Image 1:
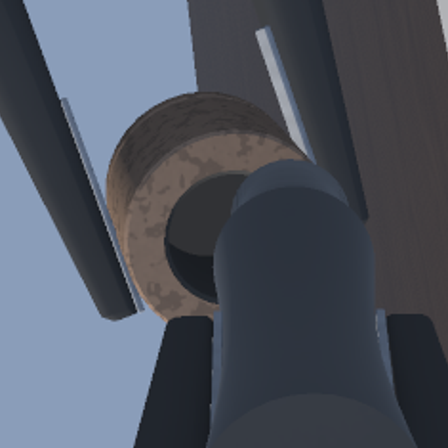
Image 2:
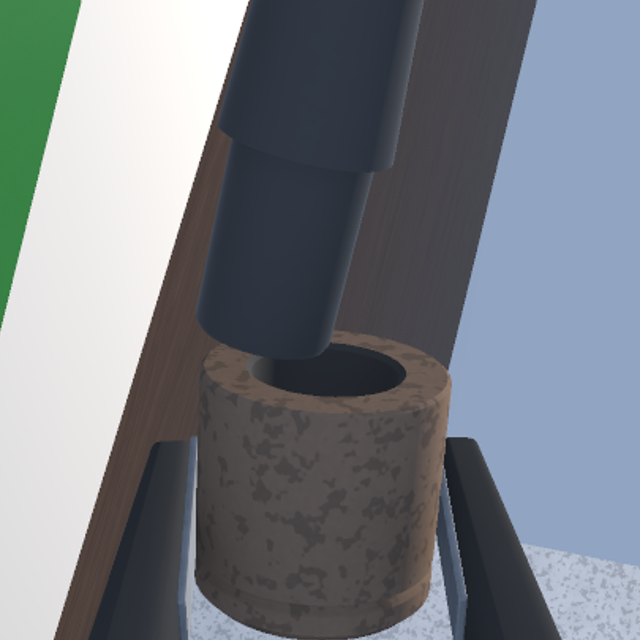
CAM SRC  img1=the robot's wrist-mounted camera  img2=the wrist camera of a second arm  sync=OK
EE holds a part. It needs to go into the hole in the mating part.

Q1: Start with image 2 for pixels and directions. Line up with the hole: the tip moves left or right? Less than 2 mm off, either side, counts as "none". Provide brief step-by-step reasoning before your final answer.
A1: Tip at [261, 331], hole at [326, 368]
Gap along the axis ≈ 3.9 mm
Pushed straight in, it lands at [260, 370]
Its miss has a component of 65.8 px left
Scale that way ≈ 10.38 px/mm
Offset = 65.8 / 10.38 = 6.3 mm
Answer: right
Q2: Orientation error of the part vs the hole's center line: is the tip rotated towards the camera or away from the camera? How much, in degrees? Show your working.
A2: If it were straight, the part would be seen about 72° from end-on
It's seen about 69° from end-on
Its tail end leans 72 - 69 = 3° towards the camera, so its tip points away from the camera
Answer: away, 3 degrees
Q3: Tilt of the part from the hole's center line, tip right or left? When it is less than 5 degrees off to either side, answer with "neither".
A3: left
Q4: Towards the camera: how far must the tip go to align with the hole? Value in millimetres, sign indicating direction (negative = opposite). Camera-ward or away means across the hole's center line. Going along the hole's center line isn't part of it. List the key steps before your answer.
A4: Image 2: tip at [261, 331], hole at [326, 368]
Image 1: tip at [290, 216], hole at [233, 238]
Let g be the gap along the axis, d the offset away from image 2's camera, and s the offset to the right in image 2
s ≈ -6.3 mm
In image 2 it looks 3.0 mm out along the axis: 0.94 g + 0.34 d + 0.01 s = 3.0
In image 1 it looks 1.1 mm out along the axis: 0.31 g + 0.92 d - 0.24 s = 1.1
Solving: g = 3.9 mm, d = -1.8 mm
Answer: -1.8
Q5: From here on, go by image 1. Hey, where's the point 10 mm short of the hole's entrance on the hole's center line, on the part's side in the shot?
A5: [248, 264]
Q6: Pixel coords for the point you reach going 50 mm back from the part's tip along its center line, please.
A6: [303, 380]
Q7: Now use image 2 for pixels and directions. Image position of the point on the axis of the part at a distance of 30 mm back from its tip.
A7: [336, 8]
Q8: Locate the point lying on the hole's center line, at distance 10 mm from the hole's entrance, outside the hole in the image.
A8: [332, 267]
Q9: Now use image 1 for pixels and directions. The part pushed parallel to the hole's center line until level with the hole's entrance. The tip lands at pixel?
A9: [283, 207]
